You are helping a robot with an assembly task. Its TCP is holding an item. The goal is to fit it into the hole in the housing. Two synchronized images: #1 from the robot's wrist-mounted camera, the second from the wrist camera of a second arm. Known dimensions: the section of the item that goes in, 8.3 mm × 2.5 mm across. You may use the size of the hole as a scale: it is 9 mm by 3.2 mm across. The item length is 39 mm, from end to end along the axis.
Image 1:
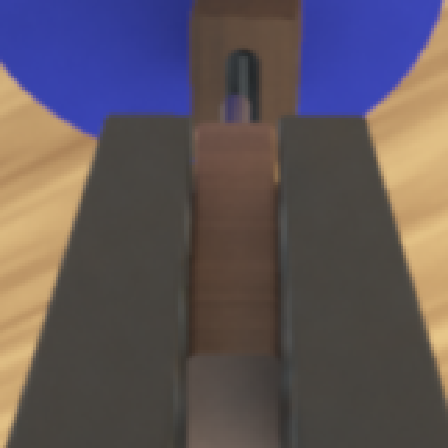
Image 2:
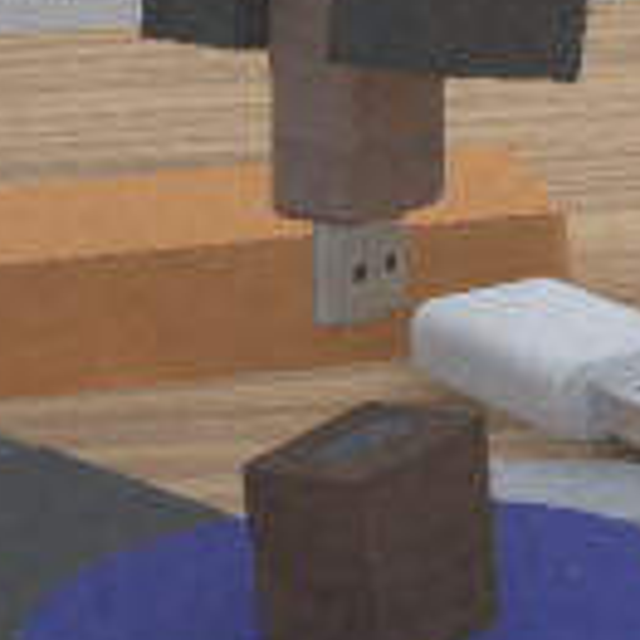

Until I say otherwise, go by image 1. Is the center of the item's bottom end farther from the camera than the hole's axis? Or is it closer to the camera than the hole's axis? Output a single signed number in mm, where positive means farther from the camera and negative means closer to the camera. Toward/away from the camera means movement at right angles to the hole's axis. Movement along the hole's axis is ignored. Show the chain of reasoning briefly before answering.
Image 1: tip at (235,135), hole at (242,91)
Image 2: tip at (358,316), hole at (365,440)
Let g be the gap along the axis, d the offset away from image 1's camera, and s the offset to the right in image 1
s ≈ -0.2 mm
In image 1 it looks 3.9 mm out along the axis: 0.53 g + 0.85 d = 3.9
In image 2 it looks 8.0 mm out along the axis: 0.96 g - 0.23 d - 0.19 s = 8.0
Solving: g = 8.2 mm, d = -0.5 mm
Answer: -0.5
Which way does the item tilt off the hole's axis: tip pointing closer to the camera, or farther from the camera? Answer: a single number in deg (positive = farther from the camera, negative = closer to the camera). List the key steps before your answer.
Tip at (235,135)
30 mm back along its center line: (234,342)
If it were straight, that would be at (208,362)
The difference has a component of 21.9 px closer to the camera
At about 10.82 px/mm, that's 21.9 / 10.82 = 2.0 mm
Its tail end leans asin(2.0 / 30) = 4° that way, so its tip points farther from the camera
Answer: 4
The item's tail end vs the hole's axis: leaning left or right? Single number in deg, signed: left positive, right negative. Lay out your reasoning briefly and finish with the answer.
Tip at (235,135)
30 mm back along its center line: (234,342)
If it were straight, that would be at (208,362)
The difference has a component of 23.0 px right
At about 13.68 px/mm, that's 23.0 / 13.68 = 1.7 mm
Its tail end leans asin(1.7 / 30) = 3° that way, so its tip points left
Answer: -3
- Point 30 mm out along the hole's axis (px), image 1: (218,299)
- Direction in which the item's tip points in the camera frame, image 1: [0.00, -0.40, 0.92]
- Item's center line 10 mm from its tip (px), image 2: (358,161)
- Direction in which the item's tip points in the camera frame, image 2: [-0.04, 0.93, 0.36]
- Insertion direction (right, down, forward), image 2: [0.04, 0.92, 0.39]
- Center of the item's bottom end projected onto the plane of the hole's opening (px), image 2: (369,437)
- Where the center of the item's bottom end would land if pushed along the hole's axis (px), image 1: (241,85)
